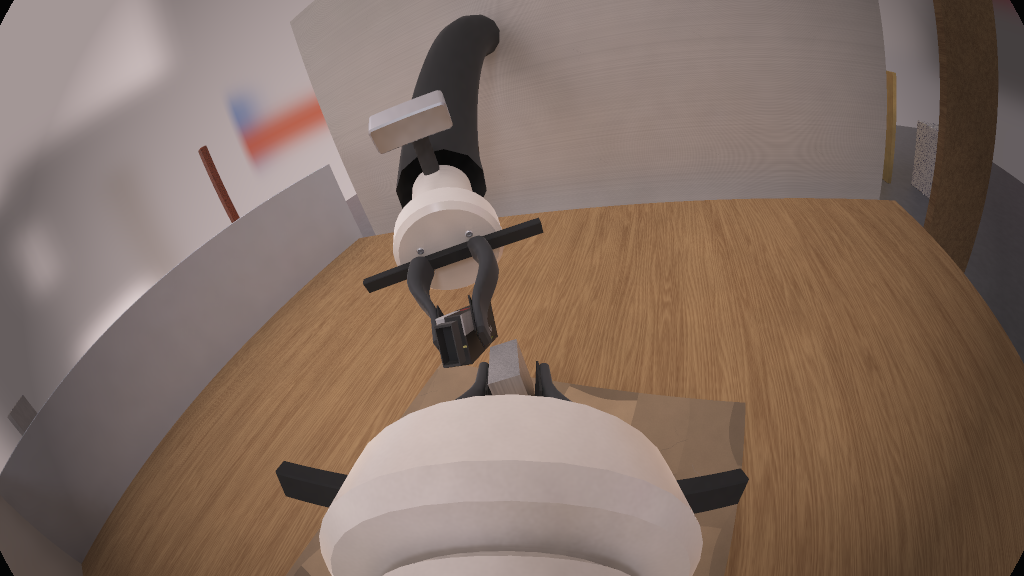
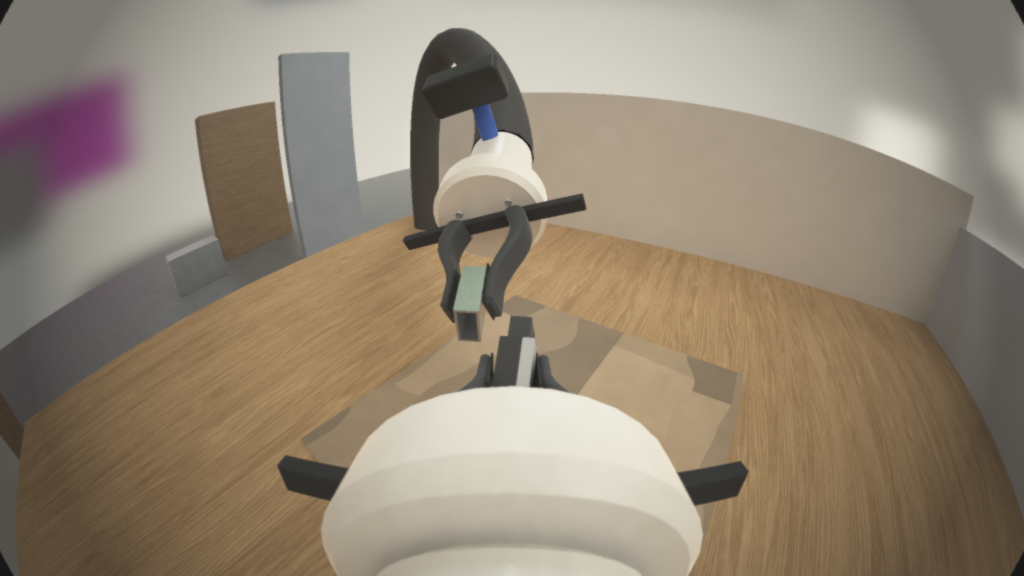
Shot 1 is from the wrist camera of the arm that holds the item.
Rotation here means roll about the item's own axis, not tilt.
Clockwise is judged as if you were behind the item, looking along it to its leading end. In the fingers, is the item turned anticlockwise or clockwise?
anticlockwise
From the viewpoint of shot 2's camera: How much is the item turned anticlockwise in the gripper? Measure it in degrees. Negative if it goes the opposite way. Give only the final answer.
-20
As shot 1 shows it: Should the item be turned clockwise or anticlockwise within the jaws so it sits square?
clockwise
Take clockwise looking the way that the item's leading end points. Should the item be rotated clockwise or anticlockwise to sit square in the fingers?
clockwise
